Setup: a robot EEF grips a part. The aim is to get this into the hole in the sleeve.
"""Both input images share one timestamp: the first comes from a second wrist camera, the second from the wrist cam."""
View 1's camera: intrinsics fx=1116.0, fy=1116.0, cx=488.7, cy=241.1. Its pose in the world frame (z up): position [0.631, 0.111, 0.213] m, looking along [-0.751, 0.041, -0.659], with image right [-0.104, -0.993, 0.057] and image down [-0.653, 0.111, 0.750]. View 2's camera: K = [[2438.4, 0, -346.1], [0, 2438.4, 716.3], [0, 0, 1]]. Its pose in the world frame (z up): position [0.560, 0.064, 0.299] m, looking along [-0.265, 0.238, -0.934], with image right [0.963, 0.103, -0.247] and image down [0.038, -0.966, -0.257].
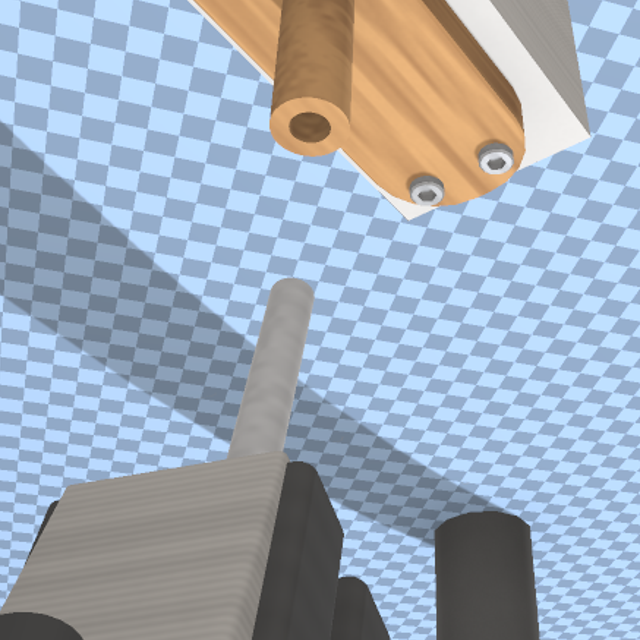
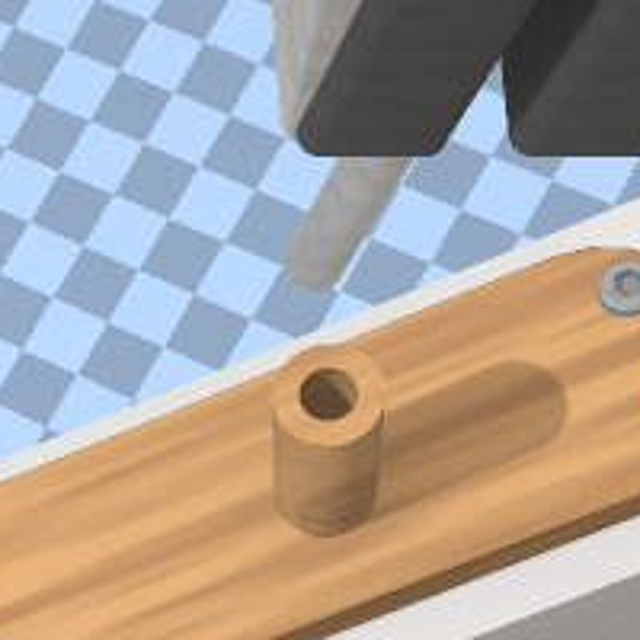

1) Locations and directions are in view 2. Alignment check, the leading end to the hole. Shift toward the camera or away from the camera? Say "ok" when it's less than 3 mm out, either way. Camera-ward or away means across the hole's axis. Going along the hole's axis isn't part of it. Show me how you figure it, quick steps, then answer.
View 2: leading end at (312, 266), hole at (328, 394)
View 1: leading end at (293, 292), hole at (309, 127)
Let g be the gap along the axis, d the offset away from view 2's camera, and s the offset to the right in view 2
s ≈ -1.2 mm
In view 2 it looks 8.0 mm out along the axis: 0.38 g + 0.93 d + 0.01 s = 8.0
In view 1 it looks 14.2 mm out along the axis: 0.68 g + 0.21 d - 0.7 s = 14.2
Solving: g = 19.4 mm, d = 0.7 mm
So: ok
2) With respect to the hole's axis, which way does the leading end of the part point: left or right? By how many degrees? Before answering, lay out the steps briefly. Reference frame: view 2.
Leading end at (312, 266)
10 mm back along its center line: (356, 190)
If it were straight, that would be at (313, 193)
The difference has a component of 43.3 px right
At about 17.59 px/mm, that's 43.3 / 17.59 = 2.5 mm
Its tail end leans asin(2.5 / 10) = 14° that way, so its leading end points left
So: left, 14°
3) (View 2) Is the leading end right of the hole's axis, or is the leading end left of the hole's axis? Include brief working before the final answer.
Leading end at (312, 266), hole at (328, 394)
Gap along the axis ≈ 19.3 mm
Pushed straight in, it lands at (311, 384)
Its miss has a component of 17.6 px left
Scale that way ≈ 14.76 px/mm
Offset = 17.6 / 14.76 = 1.2 mm
So: left
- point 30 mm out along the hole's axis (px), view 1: (291, 388)
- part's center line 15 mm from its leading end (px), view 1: (264, 414)
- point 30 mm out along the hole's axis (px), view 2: (334, 199)
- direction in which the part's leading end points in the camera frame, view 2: [0.00, 0.27, 0.96]
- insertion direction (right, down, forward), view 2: [0.25, 0.26, 0.93]
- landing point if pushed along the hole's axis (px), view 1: (304, 137)
